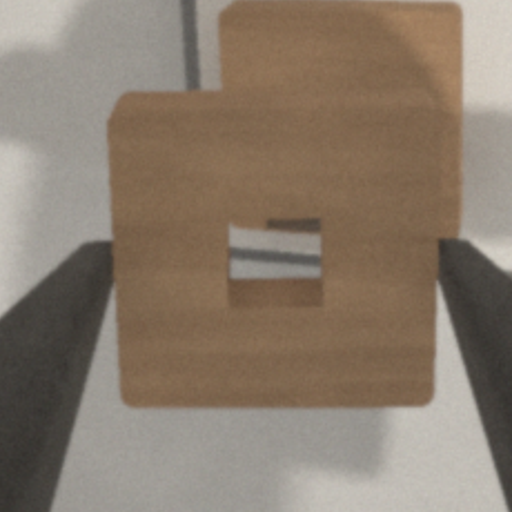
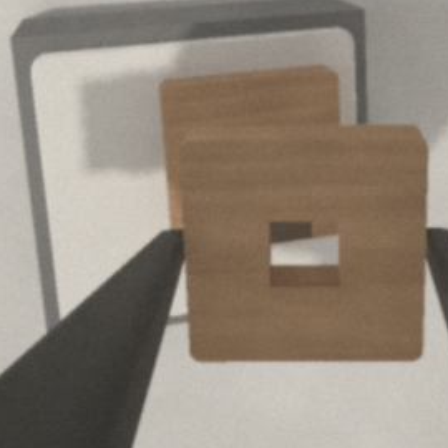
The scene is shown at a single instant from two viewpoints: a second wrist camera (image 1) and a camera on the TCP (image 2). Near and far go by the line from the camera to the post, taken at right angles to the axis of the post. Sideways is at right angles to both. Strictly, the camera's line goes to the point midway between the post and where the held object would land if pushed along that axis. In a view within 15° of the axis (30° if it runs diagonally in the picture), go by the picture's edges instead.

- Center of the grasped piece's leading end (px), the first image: [274, 236]
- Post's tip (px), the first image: [293, 203]
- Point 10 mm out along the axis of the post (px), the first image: [277, 231]
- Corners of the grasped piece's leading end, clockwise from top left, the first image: [115, 90], [432, 87], [425, 372], [128, 373]
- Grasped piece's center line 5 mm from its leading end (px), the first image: [275, 251]
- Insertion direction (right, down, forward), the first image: [0.27, -0.23, 0.93]
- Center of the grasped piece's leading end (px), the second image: [304, 233]
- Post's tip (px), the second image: [290, 220]
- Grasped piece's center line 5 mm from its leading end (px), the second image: [304, 245]
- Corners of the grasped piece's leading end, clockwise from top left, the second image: [186, 125], [421, 123], [416, 335], [195, 335]
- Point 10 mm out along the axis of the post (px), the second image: [302, 240]
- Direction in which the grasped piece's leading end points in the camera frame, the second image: [0.02, -0.22, 0.97]
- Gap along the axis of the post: 9.4 mm
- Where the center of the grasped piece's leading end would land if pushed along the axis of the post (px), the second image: [292, 215]
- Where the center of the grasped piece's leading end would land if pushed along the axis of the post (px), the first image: [290, 209]

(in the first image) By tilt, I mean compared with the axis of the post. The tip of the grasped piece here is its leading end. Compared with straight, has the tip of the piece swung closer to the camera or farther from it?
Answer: farther

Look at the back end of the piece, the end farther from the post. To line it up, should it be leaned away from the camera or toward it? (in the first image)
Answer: Away

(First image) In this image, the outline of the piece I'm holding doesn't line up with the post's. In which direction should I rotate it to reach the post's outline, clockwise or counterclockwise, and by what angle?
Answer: Counterclockwise, 2°.

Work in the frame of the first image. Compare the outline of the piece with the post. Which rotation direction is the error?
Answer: Clockwise

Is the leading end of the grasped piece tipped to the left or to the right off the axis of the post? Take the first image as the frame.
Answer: Left

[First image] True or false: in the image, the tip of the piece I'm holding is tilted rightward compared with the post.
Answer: False

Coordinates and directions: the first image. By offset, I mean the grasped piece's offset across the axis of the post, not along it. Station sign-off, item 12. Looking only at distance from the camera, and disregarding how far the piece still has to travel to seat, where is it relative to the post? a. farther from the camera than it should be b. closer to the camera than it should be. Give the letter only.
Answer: a
